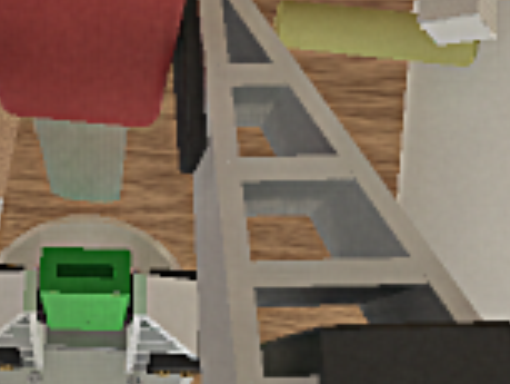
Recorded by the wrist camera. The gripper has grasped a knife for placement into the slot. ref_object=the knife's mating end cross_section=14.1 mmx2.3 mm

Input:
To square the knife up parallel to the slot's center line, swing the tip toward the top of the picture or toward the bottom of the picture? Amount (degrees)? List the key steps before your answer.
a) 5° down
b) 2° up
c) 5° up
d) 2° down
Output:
Tip at (86, 198)
50 mm back along its center line: (83, 138)
If it were straight, that would be at (86, 112)
The difference has a component of 25.1 px toward the bottom of the picture
At about 5.71 px/mm, that's 25.1 / 5.71 = 4.4 mm
Its back end leans asin(4.4 / 50) = 5° that way, so its tip points toward the top of the picture
Answer: a
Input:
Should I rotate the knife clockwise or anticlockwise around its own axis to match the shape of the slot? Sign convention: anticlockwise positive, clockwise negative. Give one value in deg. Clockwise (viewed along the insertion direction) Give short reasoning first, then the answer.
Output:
Across its tip, its midline runs from (66, 196) to (106, 200)
Matched to the slot, that would run from (66, 197) to (106, 198)
So it's rolled about 4° clockwise
Answer: 4
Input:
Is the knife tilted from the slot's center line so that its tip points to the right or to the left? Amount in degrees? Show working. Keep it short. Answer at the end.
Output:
Tip at (86, 198)
50 mm back along its center line: (83, 138)
If it were straight, that would be at (86, 112)
The difference has a component of 3.8 px to the left
At about 6.09 px/mm, that's 3.8 / 6.09 = 0.6 mm
Its back end leans asin(0.6 / 50) = 1° that way, so its tip points to the right
Answer: Right, 1°
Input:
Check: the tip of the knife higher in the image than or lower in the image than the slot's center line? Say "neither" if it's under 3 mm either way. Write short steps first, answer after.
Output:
Tip at (86, 198), slot at (85, 270)
Gap along the axis ≈ 52.8 mm
Pushed straight in, it lands at (86, 254)
Its miss has a component of 16.3 px toward the top of the picture
Scale that way ≈ 3.75 px/mm
Offset = 16.3 / 3.75 = 4.3 mm
Answer: Higher
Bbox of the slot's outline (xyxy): [56, 262, 114, 278]
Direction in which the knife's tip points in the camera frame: [0.03, 0.31, 0.95]
